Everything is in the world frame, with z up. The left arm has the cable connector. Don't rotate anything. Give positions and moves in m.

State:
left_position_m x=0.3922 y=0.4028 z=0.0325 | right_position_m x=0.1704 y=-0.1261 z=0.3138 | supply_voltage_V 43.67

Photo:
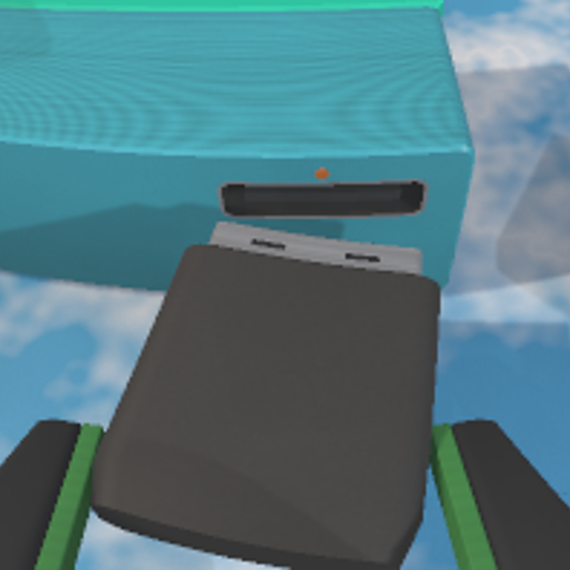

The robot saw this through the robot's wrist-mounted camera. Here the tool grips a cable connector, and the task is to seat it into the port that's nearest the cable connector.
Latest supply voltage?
43.67 V
